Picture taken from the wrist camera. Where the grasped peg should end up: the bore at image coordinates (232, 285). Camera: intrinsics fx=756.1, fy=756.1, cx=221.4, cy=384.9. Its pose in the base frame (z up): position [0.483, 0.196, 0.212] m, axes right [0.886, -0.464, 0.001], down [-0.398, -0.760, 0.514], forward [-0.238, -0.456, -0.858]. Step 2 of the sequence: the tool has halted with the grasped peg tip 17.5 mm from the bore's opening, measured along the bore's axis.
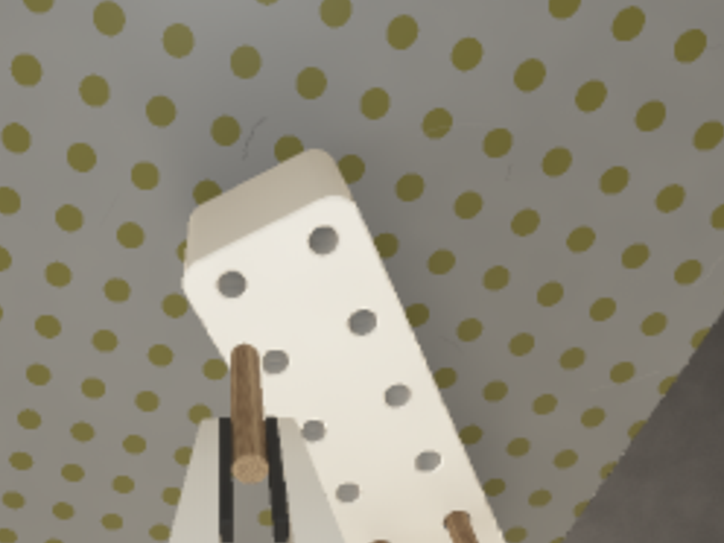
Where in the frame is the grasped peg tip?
[244, 356]
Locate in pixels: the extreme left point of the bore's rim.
[217, 286]
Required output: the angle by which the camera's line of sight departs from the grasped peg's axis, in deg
29
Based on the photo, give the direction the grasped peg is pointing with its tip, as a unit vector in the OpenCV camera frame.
[0.00, -0.51, 0.86]
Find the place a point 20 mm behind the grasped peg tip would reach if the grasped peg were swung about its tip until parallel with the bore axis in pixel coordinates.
[247, 403]
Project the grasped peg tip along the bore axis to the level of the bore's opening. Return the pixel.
[242, 322]
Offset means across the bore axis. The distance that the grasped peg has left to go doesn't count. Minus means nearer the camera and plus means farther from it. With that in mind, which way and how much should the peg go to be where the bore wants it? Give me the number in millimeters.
-9.9 mm
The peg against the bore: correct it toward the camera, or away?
toward the camera
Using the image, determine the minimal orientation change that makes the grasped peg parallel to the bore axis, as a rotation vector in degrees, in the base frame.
[0, 0, 0]
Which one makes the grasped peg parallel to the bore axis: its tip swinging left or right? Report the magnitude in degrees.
0°
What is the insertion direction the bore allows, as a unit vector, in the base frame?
[0.00, 0.00, -1.00]
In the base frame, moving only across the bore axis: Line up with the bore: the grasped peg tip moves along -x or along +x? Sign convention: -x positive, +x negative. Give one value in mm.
-2.1
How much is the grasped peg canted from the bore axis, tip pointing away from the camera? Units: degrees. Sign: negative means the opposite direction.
0
